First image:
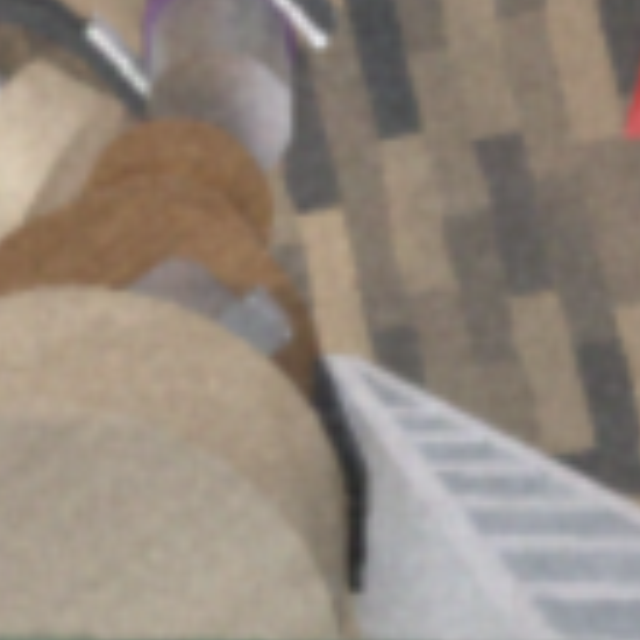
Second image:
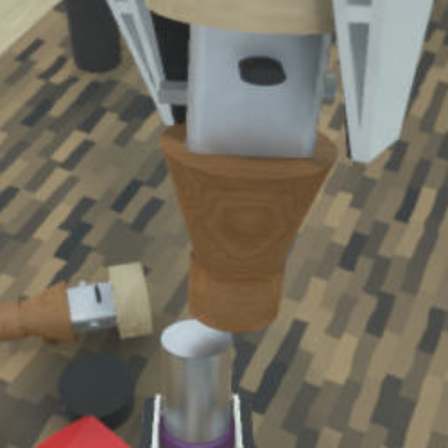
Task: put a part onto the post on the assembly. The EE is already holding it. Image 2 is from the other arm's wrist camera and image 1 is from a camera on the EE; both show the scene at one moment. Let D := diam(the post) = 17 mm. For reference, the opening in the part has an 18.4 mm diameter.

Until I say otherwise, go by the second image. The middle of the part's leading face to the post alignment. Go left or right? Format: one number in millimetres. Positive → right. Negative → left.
-8.4
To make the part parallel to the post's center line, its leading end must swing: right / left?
Right
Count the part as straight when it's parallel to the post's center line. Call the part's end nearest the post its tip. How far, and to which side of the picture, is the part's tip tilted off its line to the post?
3° to the left
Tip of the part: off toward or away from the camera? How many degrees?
Away, 4°
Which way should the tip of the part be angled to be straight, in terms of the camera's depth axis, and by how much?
Toward the camera, 4°
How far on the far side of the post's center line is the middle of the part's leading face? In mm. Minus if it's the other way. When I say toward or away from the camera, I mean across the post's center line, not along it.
+3.3
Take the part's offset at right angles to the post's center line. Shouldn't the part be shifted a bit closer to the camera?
Yes
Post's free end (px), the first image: (217, 119)
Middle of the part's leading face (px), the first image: (178, 206)
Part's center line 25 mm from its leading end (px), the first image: (151, 305)
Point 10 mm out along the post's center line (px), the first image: (217, 154)
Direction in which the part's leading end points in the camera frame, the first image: [0.09, -0.33, 0.94]
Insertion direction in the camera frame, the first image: [0.01, -0.36, 0.93]
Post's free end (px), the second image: (197, 337)
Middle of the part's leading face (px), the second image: (233, 306)
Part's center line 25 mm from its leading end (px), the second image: (242, 209)
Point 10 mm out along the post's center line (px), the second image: (197, 301)
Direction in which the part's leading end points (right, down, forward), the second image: [-0.05, 0.80, 0.60]
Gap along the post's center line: 6.8 mm
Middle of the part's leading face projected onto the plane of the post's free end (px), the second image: (232, 331)
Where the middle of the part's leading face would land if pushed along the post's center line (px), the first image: (179, 182)
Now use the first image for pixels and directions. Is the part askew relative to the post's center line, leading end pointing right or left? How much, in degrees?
5 deg right
